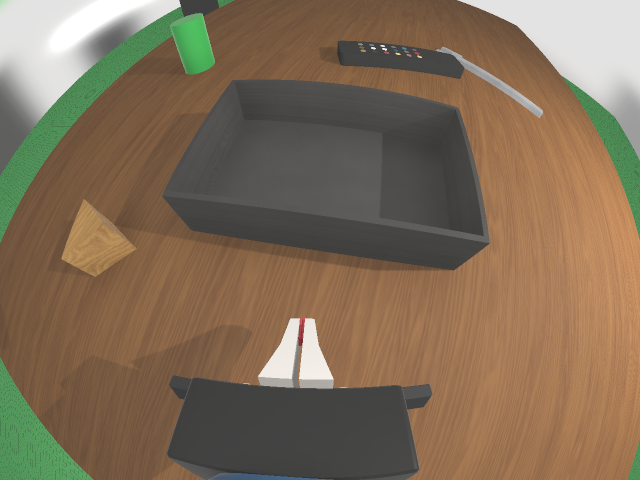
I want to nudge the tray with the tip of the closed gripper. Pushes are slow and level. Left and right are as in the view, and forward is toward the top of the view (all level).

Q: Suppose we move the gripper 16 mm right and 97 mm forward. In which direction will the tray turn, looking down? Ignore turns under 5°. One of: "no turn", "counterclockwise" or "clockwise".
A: no turn

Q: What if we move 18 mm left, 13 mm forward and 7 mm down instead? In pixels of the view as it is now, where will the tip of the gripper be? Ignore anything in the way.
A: (271, 300)

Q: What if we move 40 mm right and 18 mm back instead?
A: (379, 354)

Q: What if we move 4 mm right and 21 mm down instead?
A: (311, 325)
